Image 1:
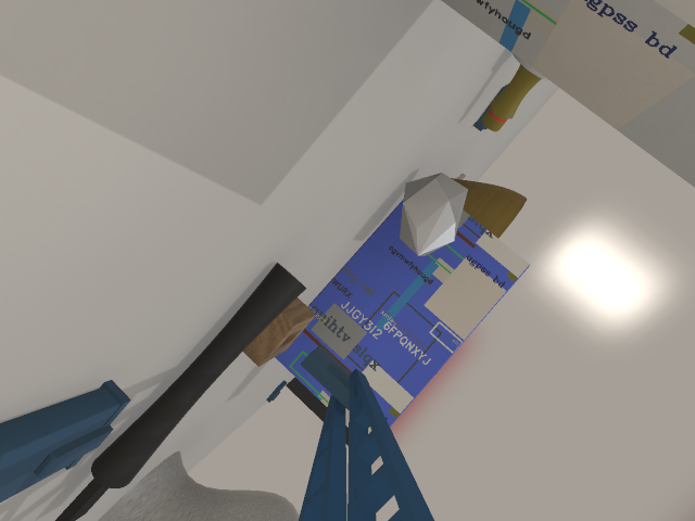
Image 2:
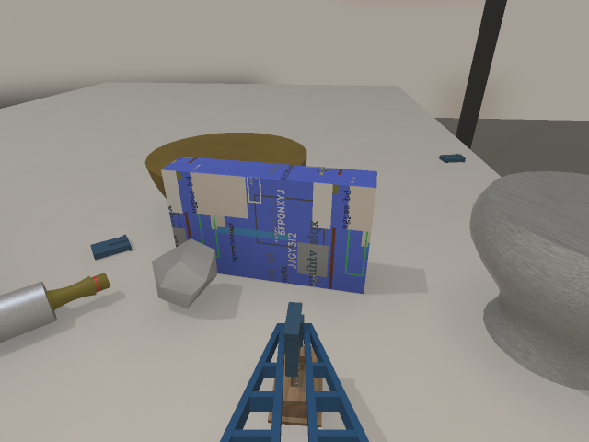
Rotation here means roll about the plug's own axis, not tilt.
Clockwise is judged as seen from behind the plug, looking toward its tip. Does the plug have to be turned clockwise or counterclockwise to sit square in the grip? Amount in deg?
5.5° counterclockwise
